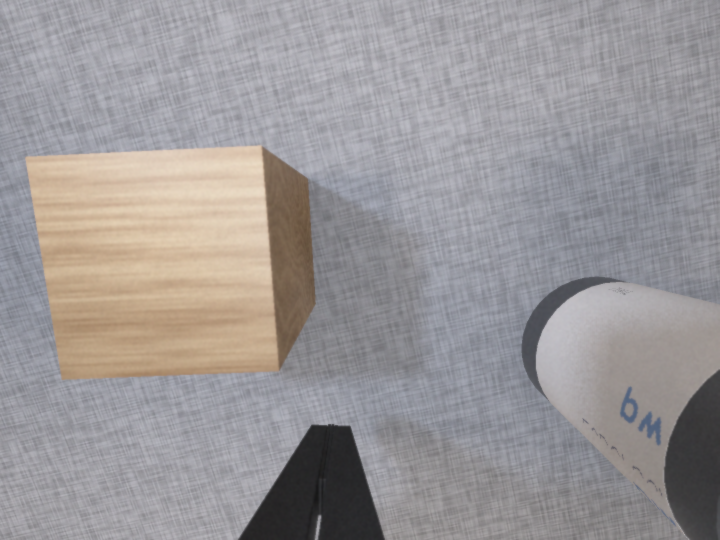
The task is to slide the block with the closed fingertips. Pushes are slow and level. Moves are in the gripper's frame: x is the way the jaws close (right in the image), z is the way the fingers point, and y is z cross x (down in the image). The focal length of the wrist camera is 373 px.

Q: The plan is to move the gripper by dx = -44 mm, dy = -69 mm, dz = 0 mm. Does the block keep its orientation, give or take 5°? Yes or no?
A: Yes

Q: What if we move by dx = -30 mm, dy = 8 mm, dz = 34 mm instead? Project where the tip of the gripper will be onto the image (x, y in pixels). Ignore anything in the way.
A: (272, 409)

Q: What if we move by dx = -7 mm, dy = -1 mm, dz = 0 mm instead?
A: (311, 434)
